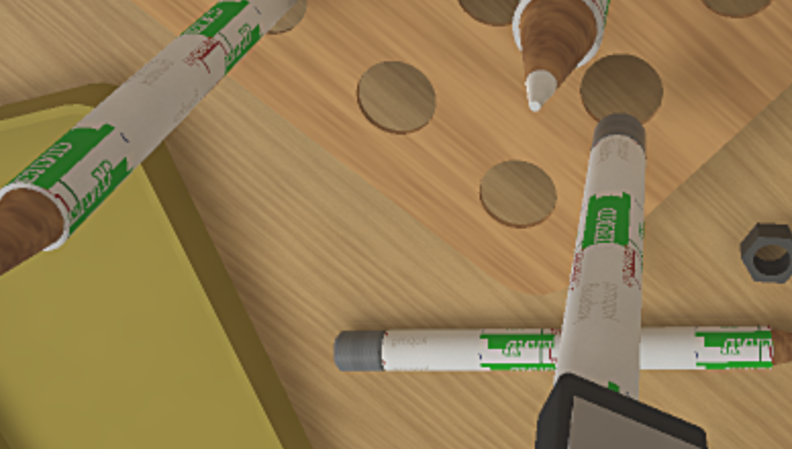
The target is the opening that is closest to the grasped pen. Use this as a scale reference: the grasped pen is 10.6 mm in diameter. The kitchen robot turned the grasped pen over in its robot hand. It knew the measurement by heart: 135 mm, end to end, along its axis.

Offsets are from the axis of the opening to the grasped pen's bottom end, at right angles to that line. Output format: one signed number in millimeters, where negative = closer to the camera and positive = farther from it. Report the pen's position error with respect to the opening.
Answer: 3.7

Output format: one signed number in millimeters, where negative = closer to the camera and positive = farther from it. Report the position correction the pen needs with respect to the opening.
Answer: -3.7

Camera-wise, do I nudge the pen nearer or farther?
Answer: nearer

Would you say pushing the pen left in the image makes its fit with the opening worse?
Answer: No

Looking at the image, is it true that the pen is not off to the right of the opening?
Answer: No

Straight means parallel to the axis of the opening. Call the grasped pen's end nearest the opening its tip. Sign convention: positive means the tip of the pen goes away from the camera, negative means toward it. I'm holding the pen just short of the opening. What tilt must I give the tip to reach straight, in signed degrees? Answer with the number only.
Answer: -6

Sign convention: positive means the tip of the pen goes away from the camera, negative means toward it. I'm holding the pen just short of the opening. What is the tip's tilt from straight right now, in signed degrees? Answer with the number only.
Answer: 6
